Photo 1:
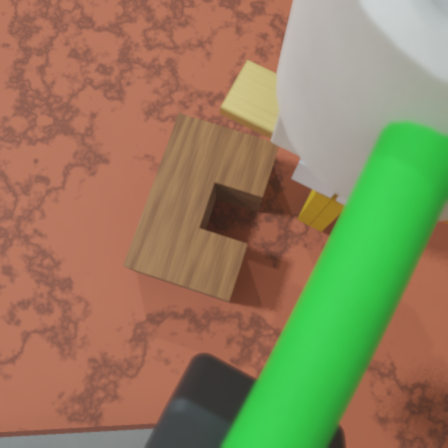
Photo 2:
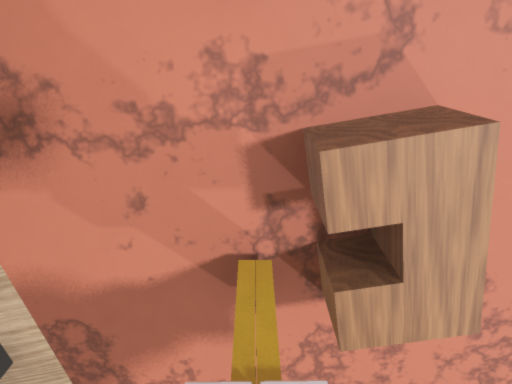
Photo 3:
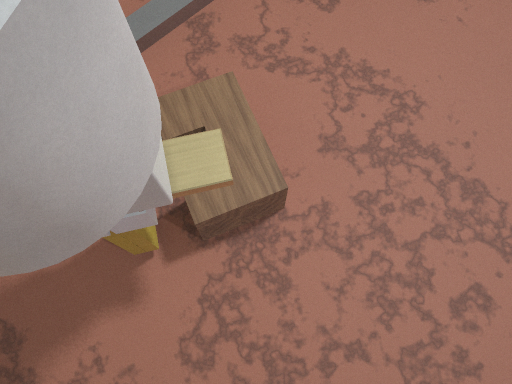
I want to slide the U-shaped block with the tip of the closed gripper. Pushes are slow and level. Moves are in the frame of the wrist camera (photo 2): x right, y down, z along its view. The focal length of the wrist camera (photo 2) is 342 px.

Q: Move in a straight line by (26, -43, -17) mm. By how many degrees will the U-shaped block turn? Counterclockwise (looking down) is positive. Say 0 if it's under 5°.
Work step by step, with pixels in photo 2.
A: The push goes from (255, 282) to (331, 170).
In photo 2, it goes mostly up.
The center of mass is at (395, 227). Projected to the push's height, it's at (385, 215).
The push's line passes left of the center of mass.
Pushing up, left of the center of mass, turns it clockwise.
Answer: -20
